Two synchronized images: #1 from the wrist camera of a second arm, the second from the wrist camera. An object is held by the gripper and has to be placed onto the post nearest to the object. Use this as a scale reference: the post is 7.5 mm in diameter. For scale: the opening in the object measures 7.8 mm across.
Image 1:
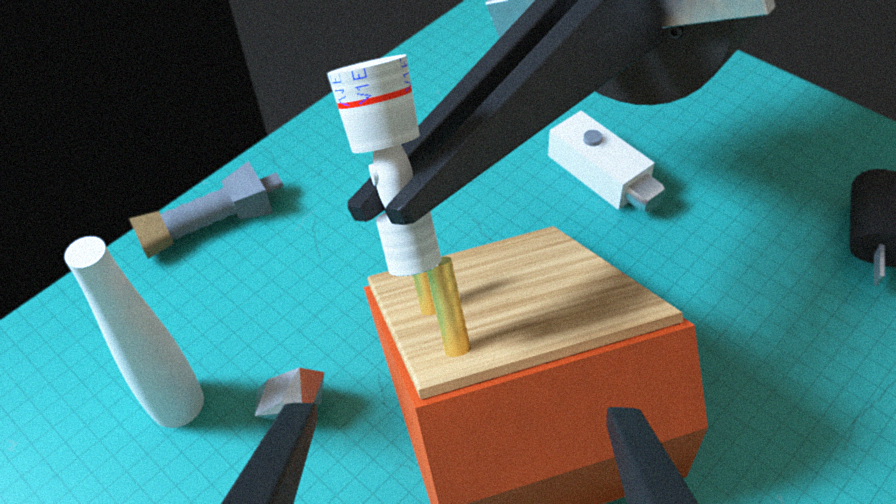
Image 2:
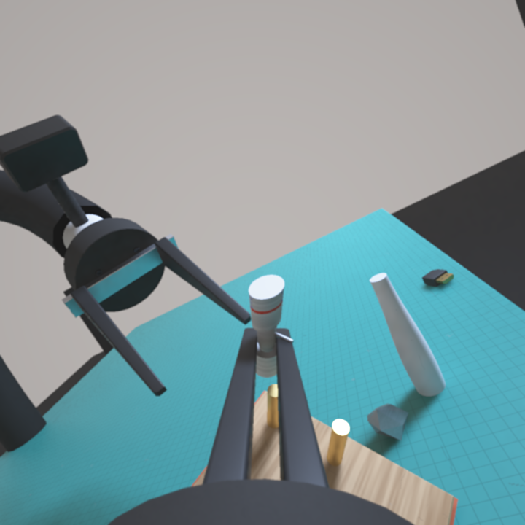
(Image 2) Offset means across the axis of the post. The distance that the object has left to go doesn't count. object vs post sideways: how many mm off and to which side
4.4 mm, left
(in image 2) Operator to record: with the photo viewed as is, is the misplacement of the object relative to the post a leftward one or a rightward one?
Leftward
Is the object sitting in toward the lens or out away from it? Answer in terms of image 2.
out
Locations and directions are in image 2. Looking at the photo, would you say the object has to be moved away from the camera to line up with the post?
No
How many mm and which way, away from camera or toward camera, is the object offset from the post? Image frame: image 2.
11.4 mm away from the camera.
